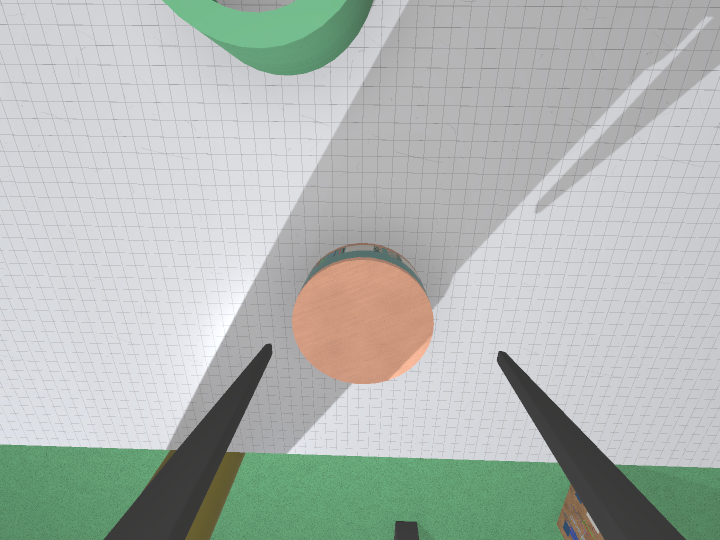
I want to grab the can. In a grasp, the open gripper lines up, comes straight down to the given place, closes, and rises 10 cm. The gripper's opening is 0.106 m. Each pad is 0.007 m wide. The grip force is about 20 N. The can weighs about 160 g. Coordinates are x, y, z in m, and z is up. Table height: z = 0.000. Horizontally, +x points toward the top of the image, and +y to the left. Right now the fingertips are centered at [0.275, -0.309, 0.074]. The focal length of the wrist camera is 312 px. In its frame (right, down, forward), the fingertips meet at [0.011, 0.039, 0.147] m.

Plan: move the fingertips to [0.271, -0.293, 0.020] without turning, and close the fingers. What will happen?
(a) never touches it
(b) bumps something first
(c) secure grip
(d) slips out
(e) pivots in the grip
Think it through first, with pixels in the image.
Open fingertips: [272, 303] and [437, 308]
Their height above the table: 0.020 m
Way in: clear.
The fingers overlap it by 0.015 m from their tips.
Width at the pads: 0.084 m
Once gripped, the pads press on it head-on.
Weight: about 160 g
Center of mass: [362, 313], 0.006 m horizontally from the middle of where it's gripped
The pads can hold that.
Answer: c

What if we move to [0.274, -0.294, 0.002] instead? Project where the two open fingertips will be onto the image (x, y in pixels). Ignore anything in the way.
[279, 288] and [433, 293]

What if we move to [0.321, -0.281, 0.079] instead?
[189, 259] and [448, 266]

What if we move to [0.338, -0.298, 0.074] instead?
[228, 215] and [492, 221]

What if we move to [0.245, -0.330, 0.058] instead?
[322, 377] and [515, 384]
